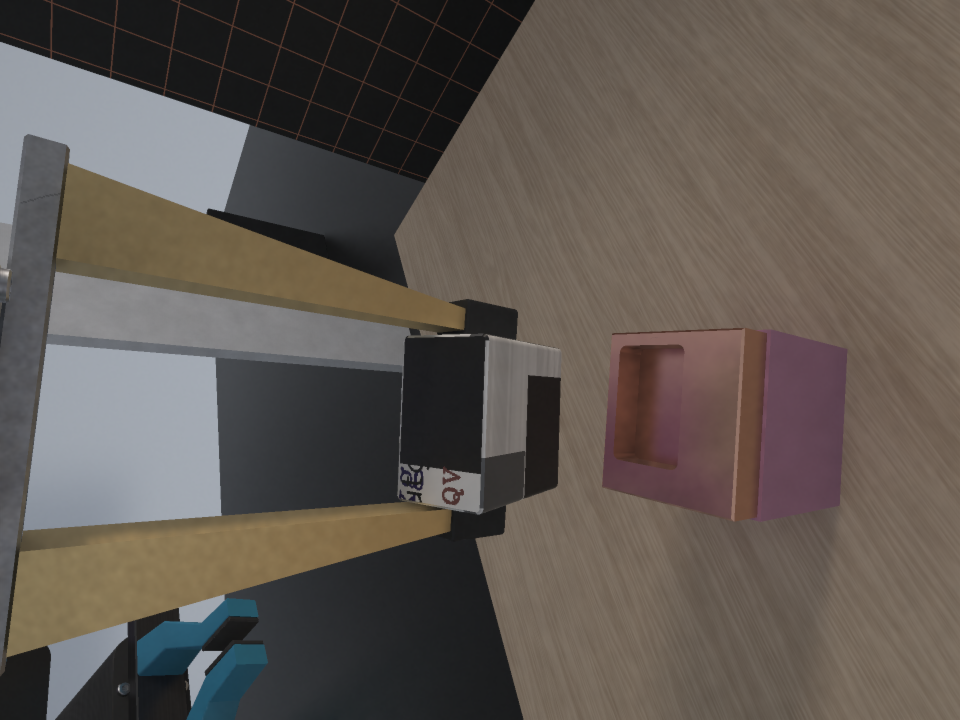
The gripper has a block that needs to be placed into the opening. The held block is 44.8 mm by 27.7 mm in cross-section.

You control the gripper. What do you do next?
Tilt the block's rear end 21 deg away from the viewer, pivoting on its leading end. Shift the block 6 mm toward the top of the picture and 5 mm toward the viewer. Then push it straight in.
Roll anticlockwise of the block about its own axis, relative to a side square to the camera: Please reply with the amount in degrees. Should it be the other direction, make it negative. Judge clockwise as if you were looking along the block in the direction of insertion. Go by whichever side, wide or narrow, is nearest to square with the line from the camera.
-6
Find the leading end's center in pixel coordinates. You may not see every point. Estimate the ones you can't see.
[522, 415]
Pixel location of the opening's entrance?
[646, 404]
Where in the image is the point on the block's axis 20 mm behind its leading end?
[490, 417]
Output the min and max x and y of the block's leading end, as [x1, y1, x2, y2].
[486, 350, 560, 486]
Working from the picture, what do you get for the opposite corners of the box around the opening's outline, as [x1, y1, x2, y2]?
[612, 344, 684, 471]
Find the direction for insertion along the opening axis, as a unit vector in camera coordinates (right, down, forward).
[0.79, 0.08, 0.61]
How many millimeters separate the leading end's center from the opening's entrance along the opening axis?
61 mm
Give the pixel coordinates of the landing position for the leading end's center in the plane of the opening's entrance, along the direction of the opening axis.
[636, 419]
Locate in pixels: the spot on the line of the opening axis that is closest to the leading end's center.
[532, 398]
